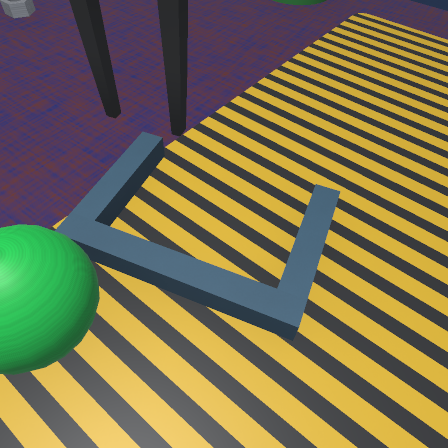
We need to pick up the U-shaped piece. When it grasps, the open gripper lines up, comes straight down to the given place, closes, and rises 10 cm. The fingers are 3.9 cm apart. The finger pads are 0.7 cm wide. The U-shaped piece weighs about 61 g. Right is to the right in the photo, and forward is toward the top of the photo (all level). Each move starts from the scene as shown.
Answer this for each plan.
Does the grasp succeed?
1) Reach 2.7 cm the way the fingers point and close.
Yes
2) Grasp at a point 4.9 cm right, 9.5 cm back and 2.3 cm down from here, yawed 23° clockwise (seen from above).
No
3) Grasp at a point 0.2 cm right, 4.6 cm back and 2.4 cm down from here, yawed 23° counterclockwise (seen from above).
No
